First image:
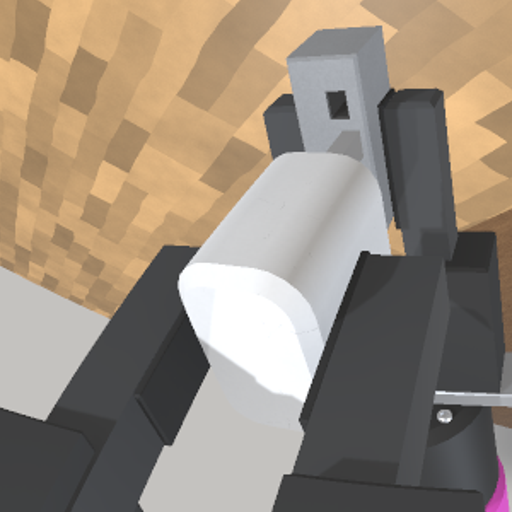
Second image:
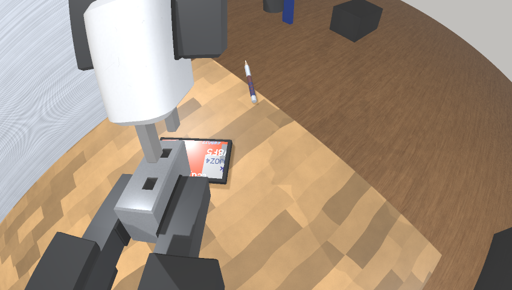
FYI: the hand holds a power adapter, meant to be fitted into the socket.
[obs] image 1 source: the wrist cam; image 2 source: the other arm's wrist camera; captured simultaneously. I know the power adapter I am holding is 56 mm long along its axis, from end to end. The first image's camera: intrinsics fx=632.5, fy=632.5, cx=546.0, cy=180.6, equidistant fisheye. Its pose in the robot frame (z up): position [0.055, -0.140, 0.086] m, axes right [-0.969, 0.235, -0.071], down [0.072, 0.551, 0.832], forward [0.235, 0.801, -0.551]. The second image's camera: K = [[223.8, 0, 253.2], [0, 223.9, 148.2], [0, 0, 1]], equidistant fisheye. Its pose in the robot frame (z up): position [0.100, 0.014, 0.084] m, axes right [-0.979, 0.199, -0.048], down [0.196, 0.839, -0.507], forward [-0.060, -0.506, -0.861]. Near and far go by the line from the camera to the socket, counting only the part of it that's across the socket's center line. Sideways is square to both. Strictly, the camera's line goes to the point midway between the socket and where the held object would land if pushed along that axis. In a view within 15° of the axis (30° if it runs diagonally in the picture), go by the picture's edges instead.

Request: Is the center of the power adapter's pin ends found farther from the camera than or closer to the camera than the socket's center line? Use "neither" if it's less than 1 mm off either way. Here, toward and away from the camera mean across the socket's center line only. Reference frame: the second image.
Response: closer
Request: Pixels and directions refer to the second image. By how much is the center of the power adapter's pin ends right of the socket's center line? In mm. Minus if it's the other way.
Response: 6
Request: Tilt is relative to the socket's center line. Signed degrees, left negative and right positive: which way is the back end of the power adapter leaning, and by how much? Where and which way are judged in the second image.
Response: -1.9°
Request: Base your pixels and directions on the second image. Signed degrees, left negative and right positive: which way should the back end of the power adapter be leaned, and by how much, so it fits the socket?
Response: +1.9°
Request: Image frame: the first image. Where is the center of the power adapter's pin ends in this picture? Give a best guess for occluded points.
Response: (360, 185)
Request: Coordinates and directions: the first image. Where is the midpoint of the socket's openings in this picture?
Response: (345, 145)
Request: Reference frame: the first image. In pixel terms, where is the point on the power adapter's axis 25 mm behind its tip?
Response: (321, 251)
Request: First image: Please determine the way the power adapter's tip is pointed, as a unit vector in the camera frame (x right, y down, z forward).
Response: [0.08, -0.51, 0.86]
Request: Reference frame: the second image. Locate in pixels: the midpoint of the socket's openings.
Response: (158, 167)
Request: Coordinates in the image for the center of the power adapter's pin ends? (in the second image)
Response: (165, 142)
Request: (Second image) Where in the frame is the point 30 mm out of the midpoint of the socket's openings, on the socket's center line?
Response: (141, 106)
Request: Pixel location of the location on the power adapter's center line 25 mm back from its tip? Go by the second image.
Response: (150, 82)
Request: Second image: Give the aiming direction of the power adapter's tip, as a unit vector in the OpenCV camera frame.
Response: [0.04, 0.83, 0.56]
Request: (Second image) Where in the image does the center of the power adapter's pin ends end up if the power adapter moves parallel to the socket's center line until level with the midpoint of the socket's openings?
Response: (173, 170)
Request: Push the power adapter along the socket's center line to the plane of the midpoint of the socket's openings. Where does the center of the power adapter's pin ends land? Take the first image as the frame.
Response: (377, 154)
